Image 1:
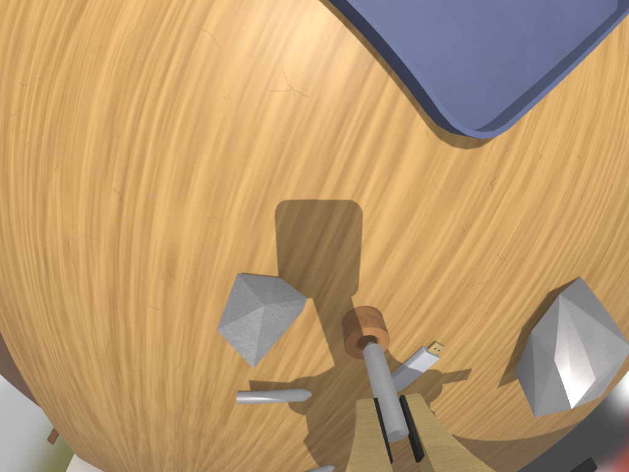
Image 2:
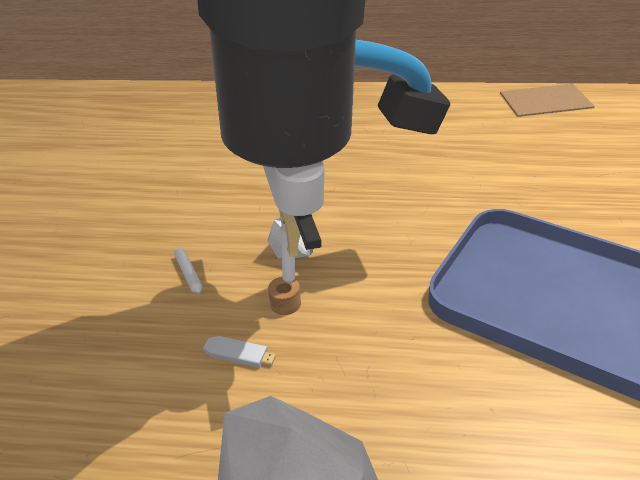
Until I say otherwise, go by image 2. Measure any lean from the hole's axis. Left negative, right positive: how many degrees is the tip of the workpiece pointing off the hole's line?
-3°
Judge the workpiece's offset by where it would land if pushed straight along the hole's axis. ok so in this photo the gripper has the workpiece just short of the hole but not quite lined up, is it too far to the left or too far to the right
too far to the right
